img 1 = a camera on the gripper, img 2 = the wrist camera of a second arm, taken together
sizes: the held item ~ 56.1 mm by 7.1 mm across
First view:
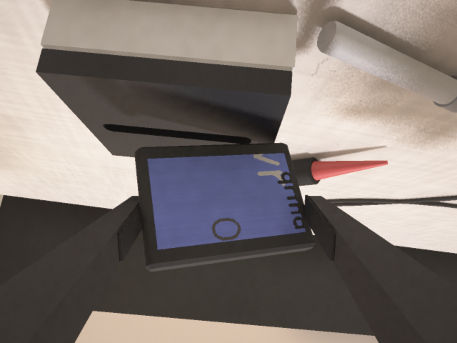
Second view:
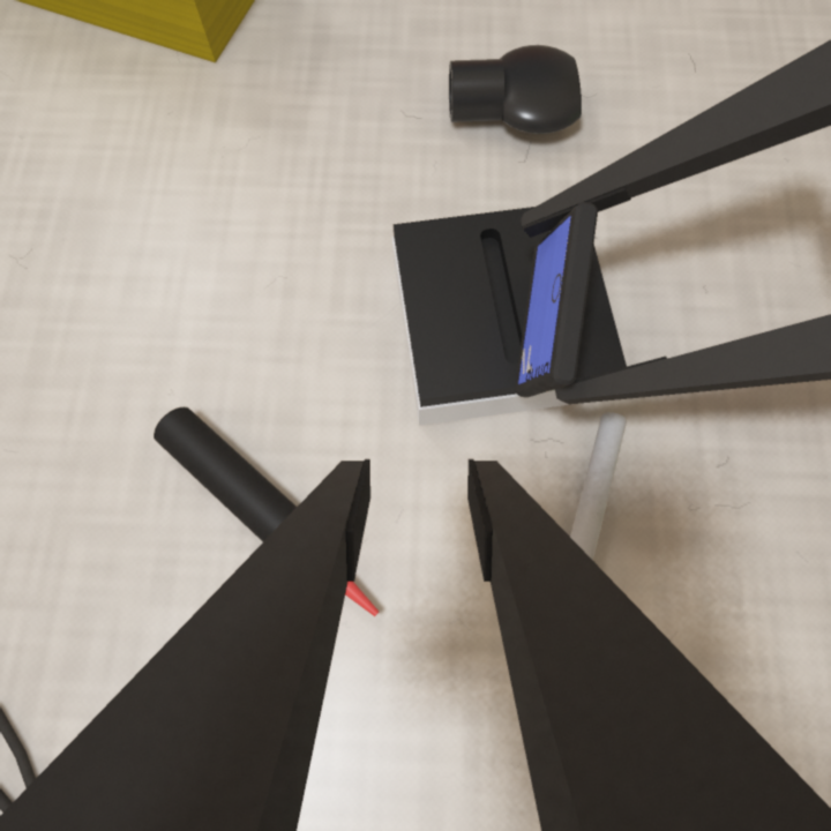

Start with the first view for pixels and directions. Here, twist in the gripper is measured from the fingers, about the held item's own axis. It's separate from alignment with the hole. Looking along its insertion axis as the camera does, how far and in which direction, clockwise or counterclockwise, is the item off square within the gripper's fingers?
It's 16° clockwise off square in the fingers.

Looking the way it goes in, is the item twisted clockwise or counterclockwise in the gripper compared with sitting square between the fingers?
It's twisted clockwise in the gripper.

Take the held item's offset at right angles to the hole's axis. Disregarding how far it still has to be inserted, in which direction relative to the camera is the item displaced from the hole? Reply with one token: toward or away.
toward

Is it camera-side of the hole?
Yes.

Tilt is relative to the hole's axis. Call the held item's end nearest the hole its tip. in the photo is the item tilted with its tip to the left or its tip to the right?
left

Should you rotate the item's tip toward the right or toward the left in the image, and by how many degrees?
Toward the right, 15°

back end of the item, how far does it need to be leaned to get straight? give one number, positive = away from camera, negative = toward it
+10°

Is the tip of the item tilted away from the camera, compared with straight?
Yes

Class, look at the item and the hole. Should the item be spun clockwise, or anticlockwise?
anticlockwise

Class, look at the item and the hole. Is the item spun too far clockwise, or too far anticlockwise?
clockwise

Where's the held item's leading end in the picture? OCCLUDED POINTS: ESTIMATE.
[215, 148]

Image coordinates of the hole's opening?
[177, 134]

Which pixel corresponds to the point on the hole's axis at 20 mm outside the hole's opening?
[169, 184]

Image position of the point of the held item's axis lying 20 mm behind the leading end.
[225, 200]

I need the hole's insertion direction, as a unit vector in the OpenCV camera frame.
[0.10, -0.96, 0.27]

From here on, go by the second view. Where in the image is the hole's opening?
[502, 293]

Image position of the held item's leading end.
[533, 319]

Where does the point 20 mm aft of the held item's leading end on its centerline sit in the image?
[553, 306]

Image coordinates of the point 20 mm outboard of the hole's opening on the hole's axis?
[509, 264]

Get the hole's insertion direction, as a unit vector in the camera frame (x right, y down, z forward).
[0.00, 0.33, 0.94]

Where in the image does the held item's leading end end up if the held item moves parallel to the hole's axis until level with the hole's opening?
[530, 328]

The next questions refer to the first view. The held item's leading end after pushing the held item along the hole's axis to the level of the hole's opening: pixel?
[217, 130]
